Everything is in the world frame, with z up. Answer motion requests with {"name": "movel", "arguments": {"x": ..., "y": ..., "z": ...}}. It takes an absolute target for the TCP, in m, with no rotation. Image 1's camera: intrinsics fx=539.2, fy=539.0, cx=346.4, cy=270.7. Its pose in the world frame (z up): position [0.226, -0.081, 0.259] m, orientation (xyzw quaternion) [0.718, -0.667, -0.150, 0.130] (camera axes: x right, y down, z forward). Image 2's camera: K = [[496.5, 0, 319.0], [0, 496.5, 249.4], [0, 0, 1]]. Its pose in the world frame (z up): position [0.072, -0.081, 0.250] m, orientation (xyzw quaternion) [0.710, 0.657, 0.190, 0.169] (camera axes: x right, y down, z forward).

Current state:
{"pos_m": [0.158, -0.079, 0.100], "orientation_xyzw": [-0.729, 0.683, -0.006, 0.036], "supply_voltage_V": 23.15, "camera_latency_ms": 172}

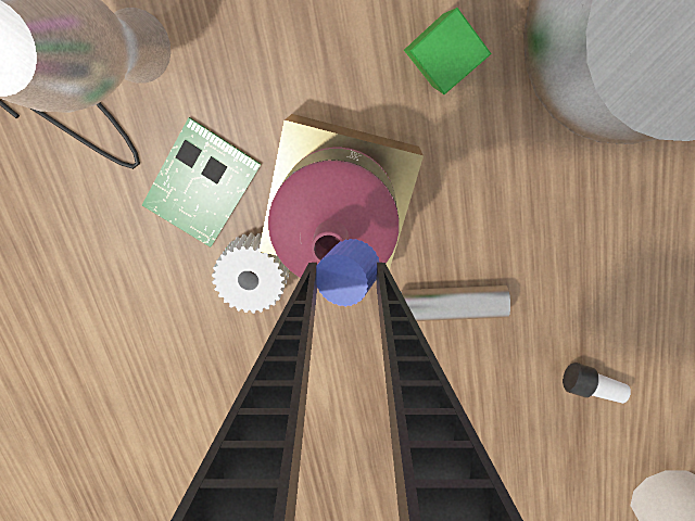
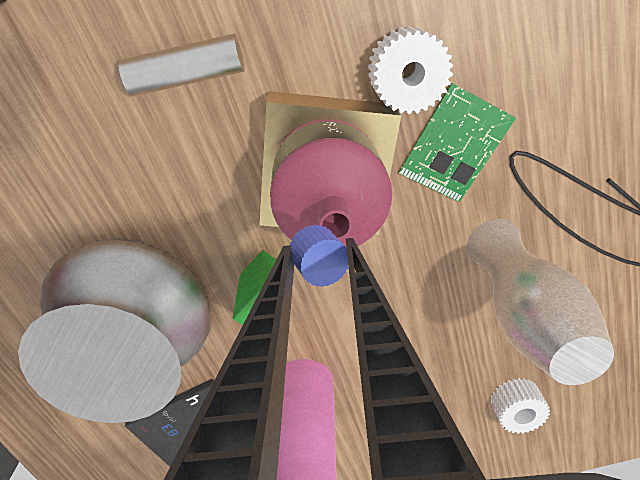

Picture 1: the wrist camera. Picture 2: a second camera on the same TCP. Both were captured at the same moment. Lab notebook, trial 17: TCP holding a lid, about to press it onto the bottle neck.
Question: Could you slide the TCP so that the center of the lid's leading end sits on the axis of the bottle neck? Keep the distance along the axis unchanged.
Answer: {"name": "movel", "arguments": {"x": 0.157, "y": -0.069, "z": 0.100}}
